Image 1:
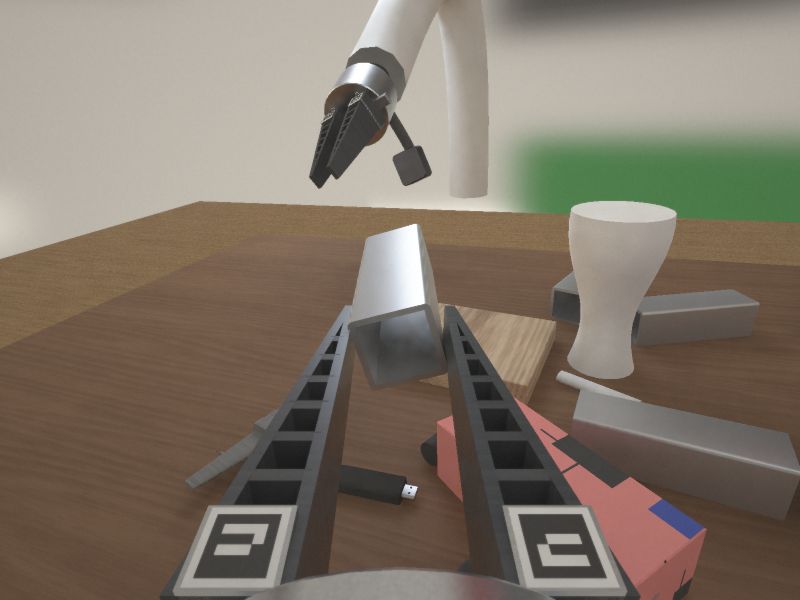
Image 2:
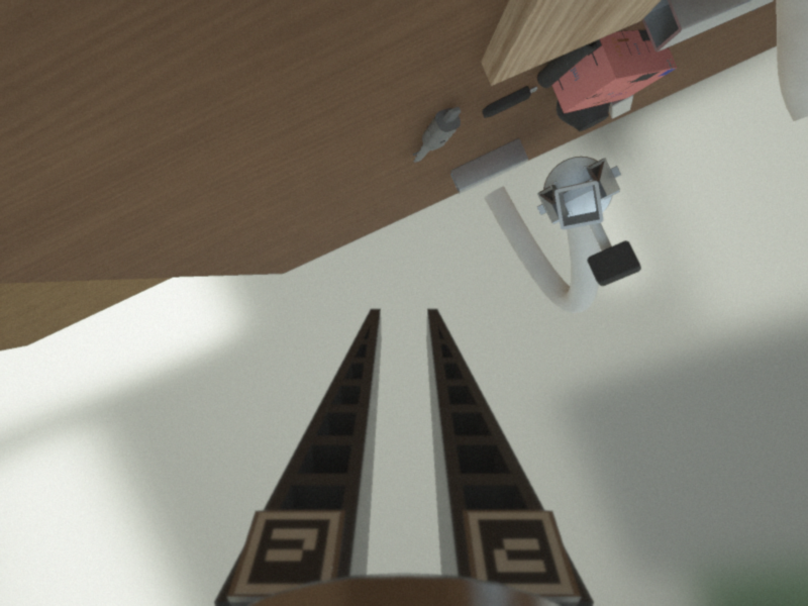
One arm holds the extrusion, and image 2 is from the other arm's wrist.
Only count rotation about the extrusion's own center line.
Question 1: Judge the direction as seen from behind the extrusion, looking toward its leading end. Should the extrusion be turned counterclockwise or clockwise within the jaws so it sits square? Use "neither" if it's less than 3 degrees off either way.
clockwise

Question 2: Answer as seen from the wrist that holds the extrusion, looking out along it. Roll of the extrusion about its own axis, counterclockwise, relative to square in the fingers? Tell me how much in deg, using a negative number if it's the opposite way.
16

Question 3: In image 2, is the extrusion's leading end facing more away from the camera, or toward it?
toward
